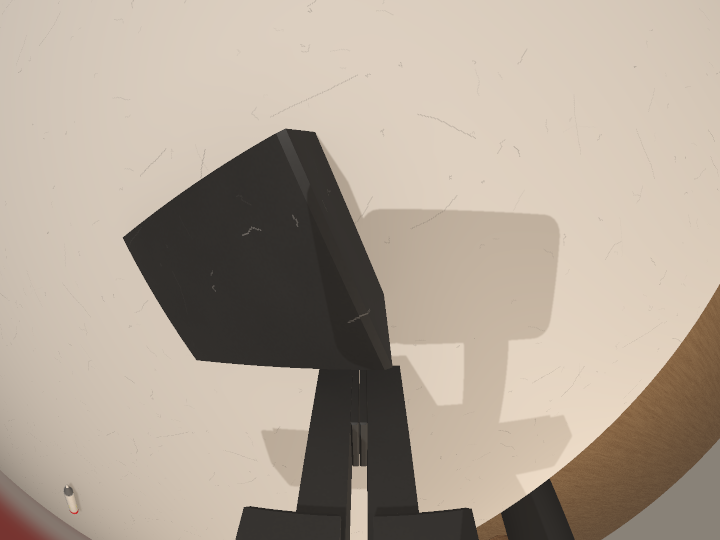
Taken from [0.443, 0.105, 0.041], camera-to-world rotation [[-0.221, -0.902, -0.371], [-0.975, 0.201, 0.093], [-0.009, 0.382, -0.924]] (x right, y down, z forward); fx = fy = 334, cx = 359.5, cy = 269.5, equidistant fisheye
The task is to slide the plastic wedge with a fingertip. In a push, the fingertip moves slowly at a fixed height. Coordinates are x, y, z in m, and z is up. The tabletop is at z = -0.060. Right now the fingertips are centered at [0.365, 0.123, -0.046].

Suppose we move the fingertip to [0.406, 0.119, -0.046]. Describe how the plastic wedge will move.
It slides, and turns counterclockwise by about 25° (seen from above).

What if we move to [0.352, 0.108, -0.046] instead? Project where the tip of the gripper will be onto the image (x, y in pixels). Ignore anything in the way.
[408, 405]

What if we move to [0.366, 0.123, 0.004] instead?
[357, 518]

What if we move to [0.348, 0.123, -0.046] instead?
[370, 418]
